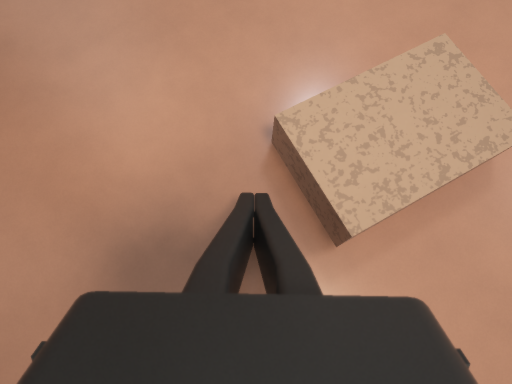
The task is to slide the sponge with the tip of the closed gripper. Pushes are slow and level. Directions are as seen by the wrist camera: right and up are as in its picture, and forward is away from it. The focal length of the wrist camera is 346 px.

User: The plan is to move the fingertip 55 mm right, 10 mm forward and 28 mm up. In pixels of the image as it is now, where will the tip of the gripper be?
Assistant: [354, 160]

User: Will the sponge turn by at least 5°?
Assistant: No.
